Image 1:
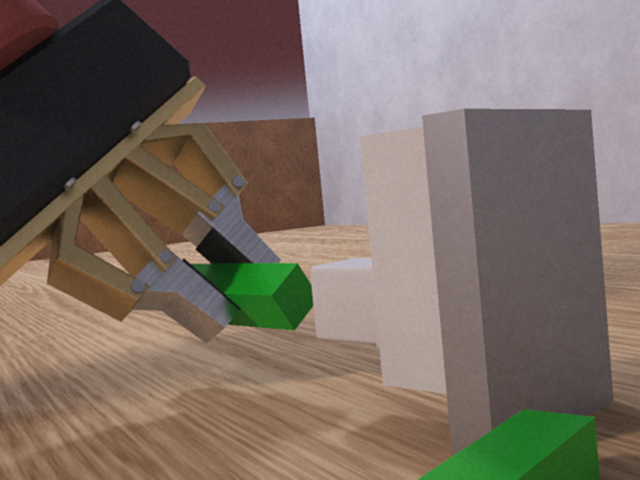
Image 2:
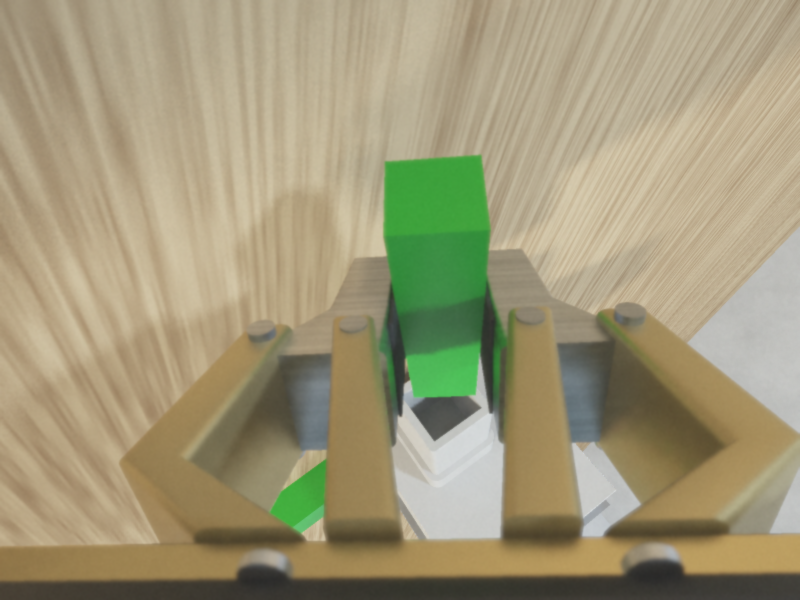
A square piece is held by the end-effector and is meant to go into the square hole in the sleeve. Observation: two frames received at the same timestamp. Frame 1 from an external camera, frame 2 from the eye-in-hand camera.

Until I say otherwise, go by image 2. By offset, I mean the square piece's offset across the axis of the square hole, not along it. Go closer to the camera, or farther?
Closer.
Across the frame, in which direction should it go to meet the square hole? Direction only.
left
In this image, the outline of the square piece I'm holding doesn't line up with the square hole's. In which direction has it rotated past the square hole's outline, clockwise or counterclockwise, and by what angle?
Clockwise, 34°.
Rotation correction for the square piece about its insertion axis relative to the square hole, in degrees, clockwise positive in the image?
-34
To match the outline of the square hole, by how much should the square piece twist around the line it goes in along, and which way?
Anticlockwise, 34°.
